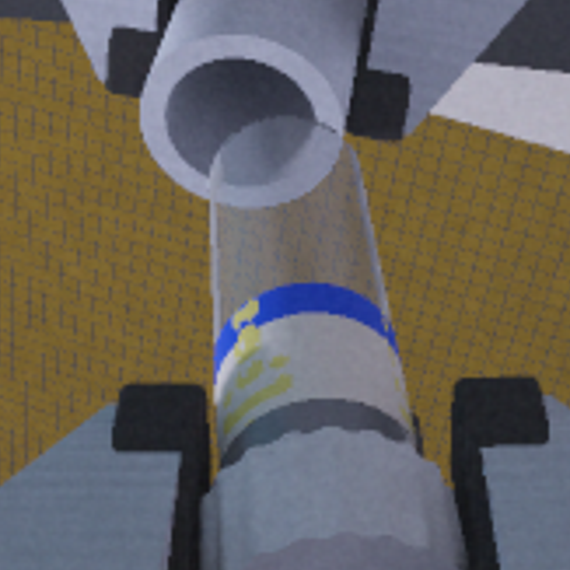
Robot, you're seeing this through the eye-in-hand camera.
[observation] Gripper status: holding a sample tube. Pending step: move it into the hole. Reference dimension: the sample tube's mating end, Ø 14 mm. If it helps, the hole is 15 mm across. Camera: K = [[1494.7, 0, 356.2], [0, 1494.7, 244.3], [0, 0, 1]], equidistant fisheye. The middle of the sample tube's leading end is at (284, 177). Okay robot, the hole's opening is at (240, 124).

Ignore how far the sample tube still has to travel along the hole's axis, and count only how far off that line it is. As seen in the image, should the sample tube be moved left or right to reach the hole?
Left
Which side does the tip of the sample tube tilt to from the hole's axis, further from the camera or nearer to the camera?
Further
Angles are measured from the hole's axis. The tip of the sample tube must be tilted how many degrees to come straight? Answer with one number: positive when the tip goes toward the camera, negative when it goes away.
+7°
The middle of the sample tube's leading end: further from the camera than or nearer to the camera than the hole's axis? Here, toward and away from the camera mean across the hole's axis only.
Nearer
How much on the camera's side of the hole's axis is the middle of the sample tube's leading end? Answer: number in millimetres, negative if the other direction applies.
+1
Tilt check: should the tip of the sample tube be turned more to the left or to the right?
right
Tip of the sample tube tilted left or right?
Left
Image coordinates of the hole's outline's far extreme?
(226, 184)
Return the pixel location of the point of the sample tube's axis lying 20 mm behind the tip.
(299, 303)
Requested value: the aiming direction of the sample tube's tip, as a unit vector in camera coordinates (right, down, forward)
[-0.10, -0.54, 0.83]
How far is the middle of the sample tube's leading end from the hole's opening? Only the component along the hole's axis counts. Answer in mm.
9 mm
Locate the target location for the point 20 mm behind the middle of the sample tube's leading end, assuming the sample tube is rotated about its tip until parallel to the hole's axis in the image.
(253, 319)
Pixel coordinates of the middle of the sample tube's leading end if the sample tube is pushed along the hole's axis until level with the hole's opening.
(296, 125)
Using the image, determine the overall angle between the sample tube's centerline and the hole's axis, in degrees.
12 degrees
